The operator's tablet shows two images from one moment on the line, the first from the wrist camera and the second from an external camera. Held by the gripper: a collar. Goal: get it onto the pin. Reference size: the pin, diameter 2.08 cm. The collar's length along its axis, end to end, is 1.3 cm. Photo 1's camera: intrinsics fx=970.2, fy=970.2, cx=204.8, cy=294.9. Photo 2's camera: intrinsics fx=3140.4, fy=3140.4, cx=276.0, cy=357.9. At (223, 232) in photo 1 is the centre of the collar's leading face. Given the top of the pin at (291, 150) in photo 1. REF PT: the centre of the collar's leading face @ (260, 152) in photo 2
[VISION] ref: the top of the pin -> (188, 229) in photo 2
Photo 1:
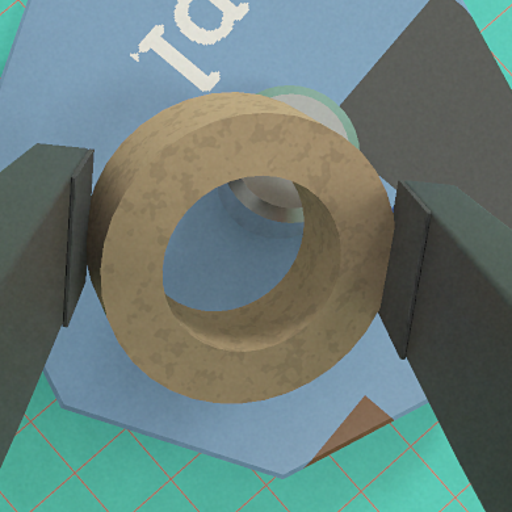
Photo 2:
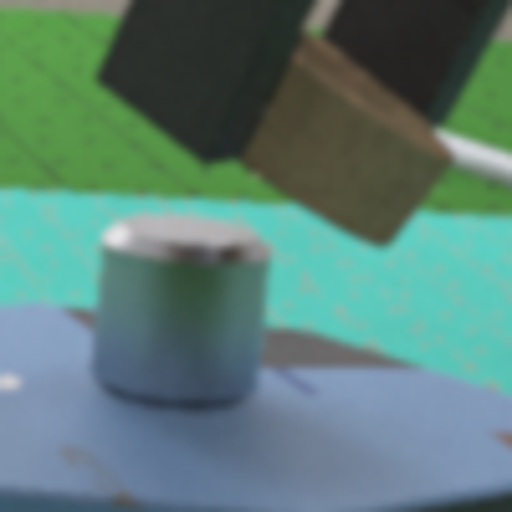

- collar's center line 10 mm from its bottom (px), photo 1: (246, 258)
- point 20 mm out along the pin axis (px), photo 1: (311, 114)
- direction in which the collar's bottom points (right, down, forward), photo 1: [-0.26, -0.37, 0.89]
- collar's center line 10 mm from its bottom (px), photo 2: (311, 83)
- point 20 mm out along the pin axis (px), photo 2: (204, 66)
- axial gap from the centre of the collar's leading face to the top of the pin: 13.0 mm
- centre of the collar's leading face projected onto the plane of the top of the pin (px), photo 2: (249, 262)
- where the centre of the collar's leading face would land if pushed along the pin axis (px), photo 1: (218, 245)
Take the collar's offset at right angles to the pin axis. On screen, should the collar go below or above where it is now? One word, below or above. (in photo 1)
above
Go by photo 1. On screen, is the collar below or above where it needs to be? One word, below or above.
below
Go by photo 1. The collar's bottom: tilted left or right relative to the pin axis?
left
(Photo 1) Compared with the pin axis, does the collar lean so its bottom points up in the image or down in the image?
up
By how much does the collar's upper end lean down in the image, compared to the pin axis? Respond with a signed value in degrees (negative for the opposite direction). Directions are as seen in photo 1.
26
